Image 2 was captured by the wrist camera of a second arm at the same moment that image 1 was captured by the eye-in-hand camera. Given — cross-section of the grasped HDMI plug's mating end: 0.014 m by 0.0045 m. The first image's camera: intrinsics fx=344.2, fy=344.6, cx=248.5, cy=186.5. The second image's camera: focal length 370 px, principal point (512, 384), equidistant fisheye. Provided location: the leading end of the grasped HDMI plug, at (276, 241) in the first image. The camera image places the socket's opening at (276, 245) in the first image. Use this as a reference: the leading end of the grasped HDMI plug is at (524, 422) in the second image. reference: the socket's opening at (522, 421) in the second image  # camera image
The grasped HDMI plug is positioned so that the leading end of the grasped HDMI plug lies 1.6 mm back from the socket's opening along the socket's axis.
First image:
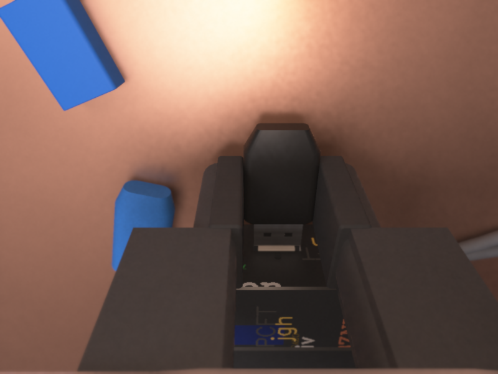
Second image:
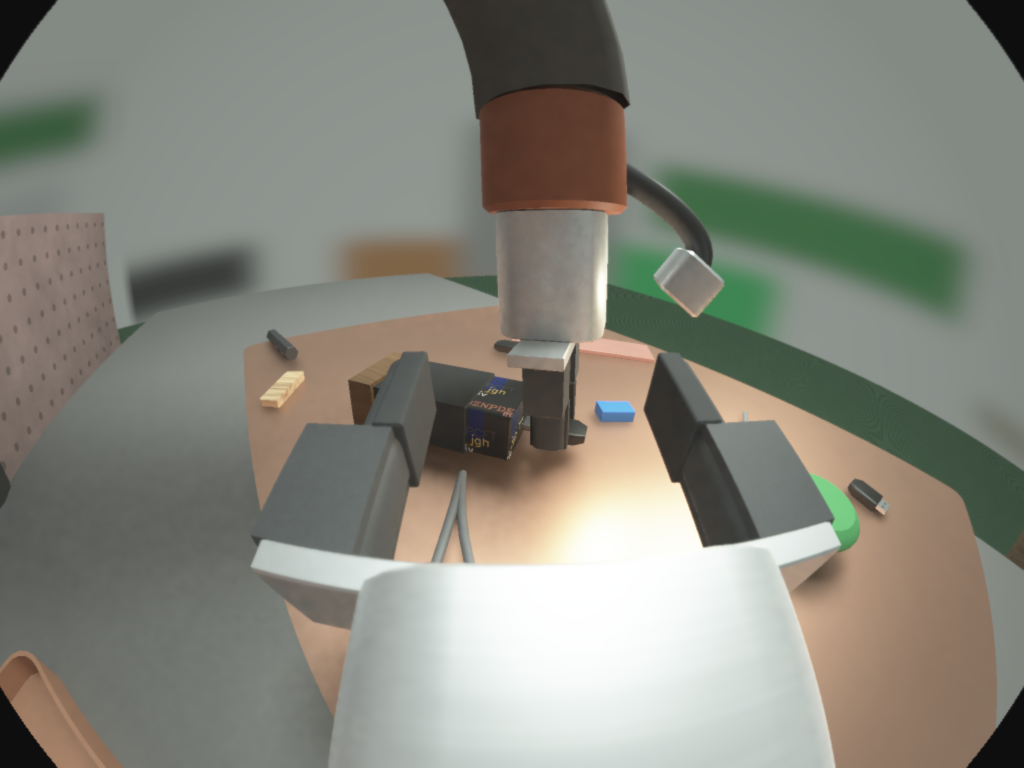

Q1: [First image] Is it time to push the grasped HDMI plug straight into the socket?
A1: Yes. It's lined up and straight, so push it straight in.

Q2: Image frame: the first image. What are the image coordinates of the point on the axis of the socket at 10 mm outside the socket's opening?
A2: (277, 218)

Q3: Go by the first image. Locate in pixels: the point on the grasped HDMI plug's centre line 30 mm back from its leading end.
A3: (281, 150)

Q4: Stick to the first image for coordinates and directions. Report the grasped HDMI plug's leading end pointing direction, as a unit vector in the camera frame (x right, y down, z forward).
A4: [0.00, 0.86, 0.50]

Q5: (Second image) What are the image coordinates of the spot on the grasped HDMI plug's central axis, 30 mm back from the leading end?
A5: (574, 432)

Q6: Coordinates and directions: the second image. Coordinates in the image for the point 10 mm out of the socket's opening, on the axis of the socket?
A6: (538, 425)

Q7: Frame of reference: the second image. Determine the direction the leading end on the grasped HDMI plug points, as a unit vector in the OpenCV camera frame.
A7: [-0.96, -0.18, 0.22]

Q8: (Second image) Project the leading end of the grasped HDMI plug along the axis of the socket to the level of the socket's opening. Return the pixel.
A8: (522, 421)

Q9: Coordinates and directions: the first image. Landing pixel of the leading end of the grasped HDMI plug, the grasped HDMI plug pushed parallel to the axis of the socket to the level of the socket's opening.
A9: (276, 245)
